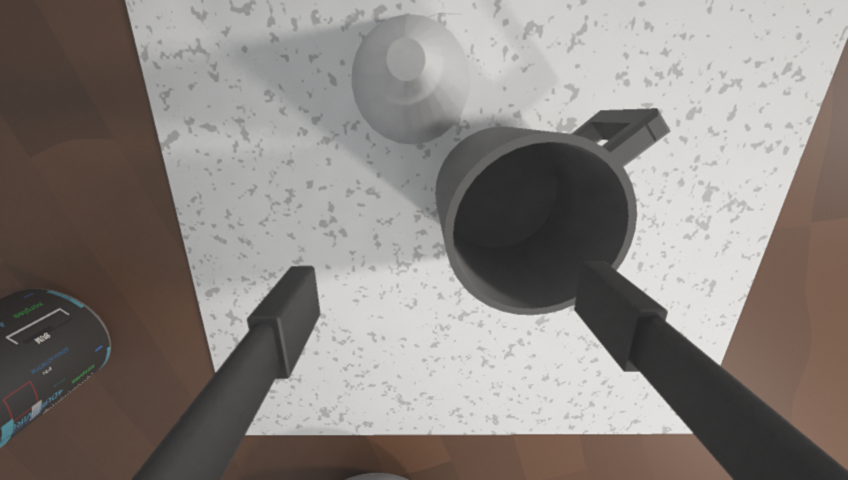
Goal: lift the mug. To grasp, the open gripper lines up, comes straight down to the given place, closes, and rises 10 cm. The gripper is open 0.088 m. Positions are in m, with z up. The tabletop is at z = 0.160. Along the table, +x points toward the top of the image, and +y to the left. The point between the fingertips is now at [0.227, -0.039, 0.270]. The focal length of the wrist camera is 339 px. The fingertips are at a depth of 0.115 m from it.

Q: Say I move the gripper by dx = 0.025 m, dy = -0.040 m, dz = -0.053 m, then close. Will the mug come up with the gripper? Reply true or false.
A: true

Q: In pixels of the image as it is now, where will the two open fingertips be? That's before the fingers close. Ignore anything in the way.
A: [430, 186] and [619, 184]

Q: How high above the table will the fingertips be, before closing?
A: 0.057 m

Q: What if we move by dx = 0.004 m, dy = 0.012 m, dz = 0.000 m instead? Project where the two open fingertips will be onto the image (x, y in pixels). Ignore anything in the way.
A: [281, 279] and [544, 275]

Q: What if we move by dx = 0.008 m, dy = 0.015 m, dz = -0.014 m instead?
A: [286, 255] and [524, 251]

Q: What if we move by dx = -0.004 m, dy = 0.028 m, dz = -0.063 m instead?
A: [298, 240] and [469, 237]

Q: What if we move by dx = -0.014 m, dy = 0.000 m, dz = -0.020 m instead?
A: [335, 298] and [549, 294]
